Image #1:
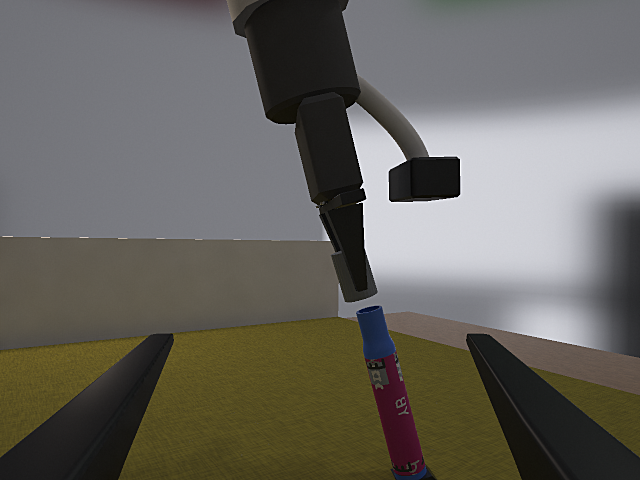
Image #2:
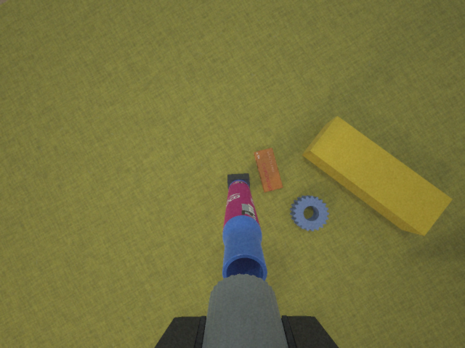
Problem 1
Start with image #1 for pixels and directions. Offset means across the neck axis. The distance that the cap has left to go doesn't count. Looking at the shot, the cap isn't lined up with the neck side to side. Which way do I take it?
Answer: Right

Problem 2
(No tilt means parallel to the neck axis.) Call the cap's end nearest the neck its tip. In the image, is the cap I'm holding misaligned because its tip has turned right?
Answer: Yes

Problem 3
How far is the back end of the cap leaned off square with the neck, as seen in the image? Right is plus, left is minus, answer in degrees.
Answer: -2°

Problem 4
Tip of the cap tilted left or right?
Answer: Right

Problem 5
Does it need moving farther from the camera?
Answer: No.

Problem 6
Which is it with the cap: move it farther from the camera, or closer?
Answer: Move it closer to the camera, 1 mm.

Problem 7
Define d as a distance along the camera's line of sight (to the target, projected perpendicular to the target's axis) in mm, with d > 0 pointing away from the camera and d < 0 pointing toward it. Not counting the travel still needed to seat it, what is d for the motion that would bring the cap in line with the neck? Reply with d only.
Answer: -1
